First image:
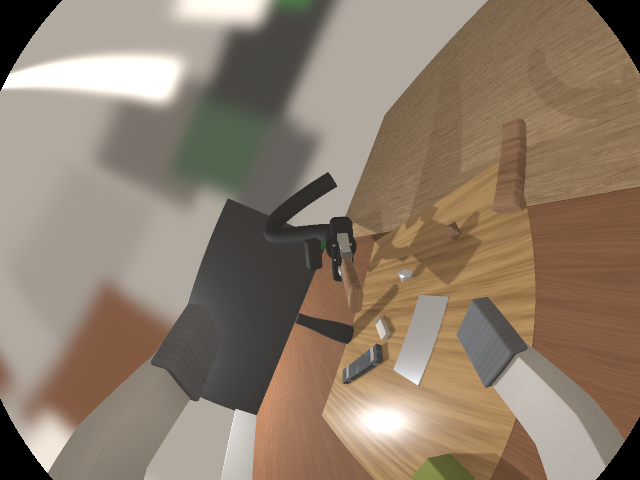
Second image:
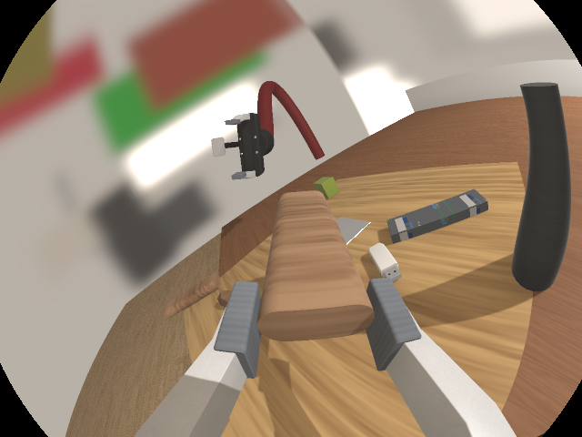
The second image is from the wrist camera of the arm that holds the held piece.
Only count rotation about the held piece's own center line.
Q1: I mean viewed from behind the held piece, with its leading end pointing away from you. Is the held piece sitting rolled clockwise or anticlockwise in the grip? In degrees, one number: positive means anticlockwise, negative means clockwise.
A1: +5

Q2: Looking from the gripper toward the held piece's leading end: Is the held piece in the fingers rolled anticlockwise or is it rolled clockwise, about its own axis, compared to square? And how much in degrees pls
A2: Anticlockwise, 5 deg

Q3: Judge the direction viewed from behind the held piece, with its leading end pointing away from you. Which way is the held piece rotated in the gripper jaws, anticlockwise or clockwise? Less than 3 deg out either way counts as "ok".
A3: Anticlockwise
